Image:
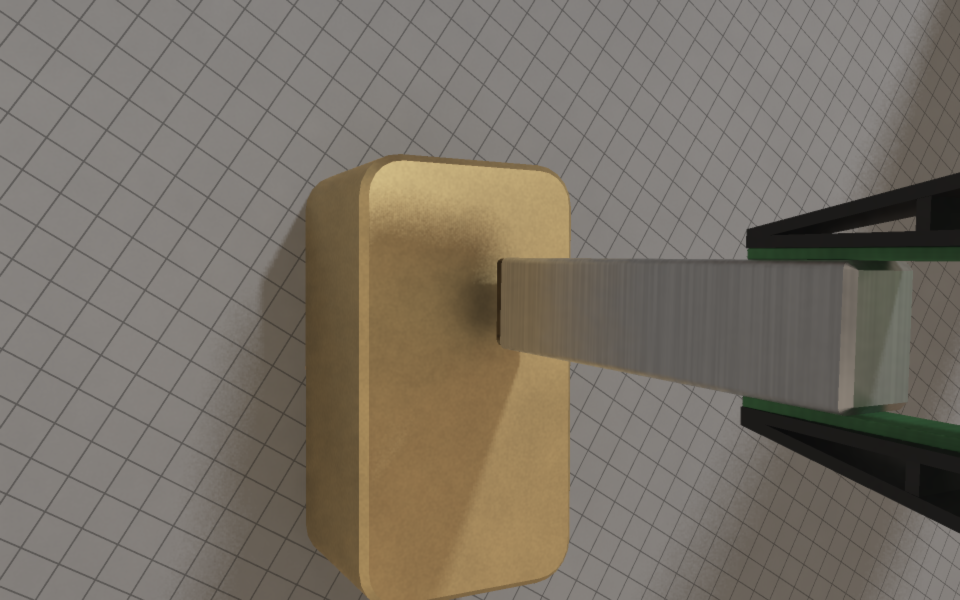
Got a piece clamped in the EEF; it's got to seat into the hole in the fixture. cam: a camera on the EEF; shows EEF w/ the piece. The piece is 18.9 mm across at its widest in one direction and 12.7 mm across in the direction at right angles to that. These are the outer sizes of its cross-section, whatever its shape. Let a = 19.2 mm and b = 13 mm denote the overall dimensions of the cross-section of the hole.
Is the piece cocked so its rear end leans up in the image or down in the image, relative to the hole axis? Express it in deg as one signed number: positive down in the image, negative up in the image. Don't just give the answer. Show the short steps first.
Tip at (524, 302)
50 mm back along its center line: (689, 319)
If it were straight, that would be at (685, 308)
The difference has a component of 10.1 px down in the image
At about 6.3 px/mm, that's 10.1 / 6.3 = 1.6 mm
Its rear end leans asin(1.6 / 50) = 2° that way, so its tip points up in the image
Final answer: +2

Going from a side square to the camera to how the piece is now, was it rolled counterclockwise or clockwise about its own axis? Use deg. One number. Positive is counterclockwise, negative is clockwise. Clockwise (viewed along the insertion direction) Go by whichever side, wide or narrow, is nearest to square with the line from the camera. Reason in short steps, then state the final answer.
Across its tip, its midline runs from (523, 341) to (524, 263)
Square to the camera, that would run from (520, 341) to (527, 263)
So it's rolled about 5° counterclockwise
Final answer: +5

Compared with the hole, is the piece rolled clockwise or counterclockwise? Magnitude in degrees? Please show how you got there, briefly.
Across its tip, its midline runs from (523, 341) to (524, 263)
Matched to the hole, that would run from (523, 341) to (524, 263)
So it's rolled about 0°
Final answer: 0°

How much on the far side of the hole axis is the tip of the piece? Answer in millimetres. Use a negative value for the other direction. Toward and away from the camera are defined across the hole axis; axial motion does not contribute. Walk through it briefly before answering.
Tip at (524, 302), hole at (522, 301)
Gap along the axis ≈ 8.5 mm
Pushed straight in, it lands at (504, 302)
Its miss has a component of 17.8 px closer to the camera
Scale that way ≈ 3.91 px/mm
Offset = 17.8 / 3.91 = 4.6 mm
Final answer: -4.6

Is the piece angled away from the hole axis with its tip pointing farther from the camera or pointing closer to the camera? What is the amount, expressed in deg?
1° closer

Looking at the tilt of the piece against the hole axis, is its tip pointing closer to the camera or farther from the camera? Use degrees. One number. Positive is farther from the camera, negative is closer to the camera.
-1

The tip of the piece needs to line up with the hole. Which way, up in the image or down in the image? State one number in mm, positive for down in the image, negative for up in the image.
-0.2
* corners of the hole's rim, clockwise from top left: (496, 258), (547, 259), (546, 344), (496, 345)
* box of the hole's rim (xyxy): [496, 258, 547, 345]
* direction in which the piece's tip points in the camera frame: [-0.48, -0.05, 0.88]
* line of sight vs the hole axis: 31°
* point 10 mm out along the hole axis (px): (546, 302)
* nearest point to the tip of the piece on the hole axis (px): (542, 302)
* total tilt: 2°
